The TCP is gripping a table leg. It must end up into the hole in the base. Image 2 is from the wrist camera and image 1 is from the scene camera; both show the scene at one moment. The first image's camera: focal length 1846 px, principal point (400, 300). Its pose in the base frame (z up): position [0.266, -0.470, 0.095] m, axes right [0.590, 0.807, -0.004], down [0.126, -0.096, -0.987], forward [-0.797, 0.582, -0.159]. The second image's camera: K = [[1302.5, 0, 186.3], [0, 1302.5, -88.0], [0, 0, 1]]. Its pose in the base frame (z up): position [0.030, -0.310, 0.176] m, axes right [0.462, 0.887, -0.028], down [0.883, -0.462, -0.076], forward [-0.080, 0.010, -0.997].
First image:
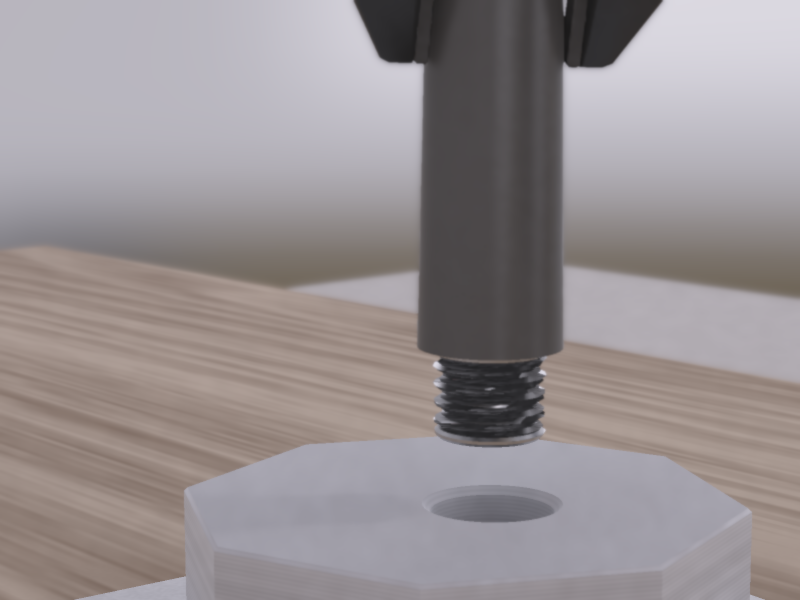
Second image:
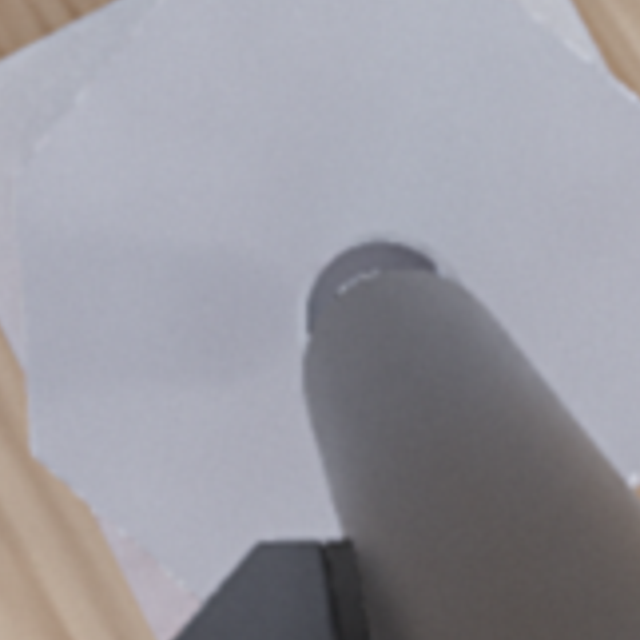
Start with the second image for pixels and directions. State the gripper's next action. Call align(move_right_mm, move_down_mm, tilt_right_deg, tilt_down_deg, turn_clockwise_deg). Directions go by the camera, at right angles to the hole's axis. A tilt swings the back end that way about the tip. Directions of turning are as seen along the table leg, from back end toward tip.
align(0.5, 0.0, 0, 0, 0)

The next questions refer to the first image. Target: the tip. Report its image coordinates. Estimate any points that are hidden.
(489, 434)

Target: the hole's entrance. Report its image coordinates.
(492, 503)

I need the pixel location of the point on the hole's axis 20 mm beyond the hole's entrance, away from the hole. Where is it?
(492, 364)

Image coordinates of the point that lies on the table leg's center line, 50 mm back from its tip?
(493, 77)

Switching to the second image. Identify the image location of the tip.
(390, 342)

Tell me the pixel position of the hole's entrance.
(383, 321)

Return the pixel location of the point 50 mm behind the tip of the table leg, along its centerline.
(488, 535)

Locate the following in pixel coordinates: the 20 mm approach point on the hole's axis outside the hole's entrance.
(408, 369)

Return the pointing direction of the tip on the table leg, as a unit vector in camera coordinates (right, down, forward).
[0.02, 0.07, 1.00]

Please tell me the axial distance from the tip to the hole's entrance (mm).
9.9 mm

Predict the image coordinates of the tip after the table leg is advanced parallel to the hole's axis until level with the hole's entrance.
(378, 320)

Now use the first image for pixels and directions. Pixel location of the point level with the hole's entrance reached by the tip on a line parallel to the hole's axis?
(488, 503)
